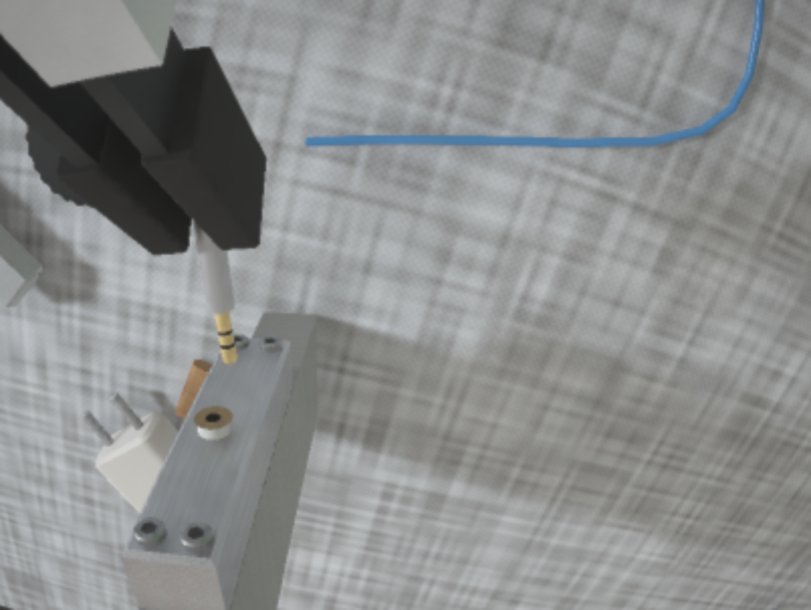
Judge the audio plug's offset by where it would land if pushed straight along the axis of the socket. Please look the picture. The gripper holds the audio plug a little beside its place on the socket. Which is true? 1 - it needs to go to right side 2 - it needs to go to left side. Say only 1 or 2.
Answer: 2
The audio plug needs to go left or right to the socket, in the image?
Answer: Left
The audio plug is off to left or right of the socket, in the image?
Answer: Right
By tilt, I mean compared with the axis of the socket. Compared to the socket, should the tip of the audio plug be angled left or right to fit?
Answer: Left.
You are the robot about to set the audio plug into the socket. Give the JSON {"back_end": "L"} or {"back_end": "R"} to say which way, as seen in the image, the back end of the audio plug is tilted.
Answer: {"back_end": "L"}
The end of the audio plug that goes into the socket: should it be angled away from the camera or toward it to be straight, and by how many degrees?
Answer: Away from the camera, 2°
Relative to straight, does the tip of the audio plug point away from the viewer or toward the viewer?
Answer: toward
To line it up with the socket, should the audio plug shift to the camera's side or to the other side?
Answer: the camera's side
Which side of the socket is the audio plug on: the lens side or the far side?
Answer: the far side
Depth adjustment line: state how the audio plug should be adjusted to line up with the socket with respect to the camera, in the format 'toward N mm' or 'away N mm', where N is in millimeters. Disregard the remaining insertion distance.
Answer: toward 10.8 mm
